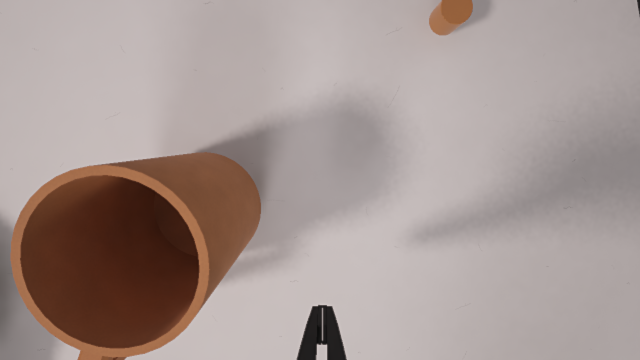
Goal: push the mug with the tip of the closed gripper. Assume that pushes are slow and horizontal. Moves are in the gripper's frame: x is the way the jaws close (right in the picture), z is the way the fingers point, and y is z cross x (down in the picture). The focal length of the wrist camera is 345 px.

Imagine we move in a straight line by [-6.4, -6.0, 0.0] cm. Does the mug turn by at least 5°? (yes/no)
yes

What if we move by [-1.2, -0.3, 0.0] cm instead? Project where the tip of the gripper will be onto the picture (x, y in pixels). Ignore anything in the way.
[297, 306]

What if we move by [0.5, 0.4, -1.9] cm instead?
[333, 344]
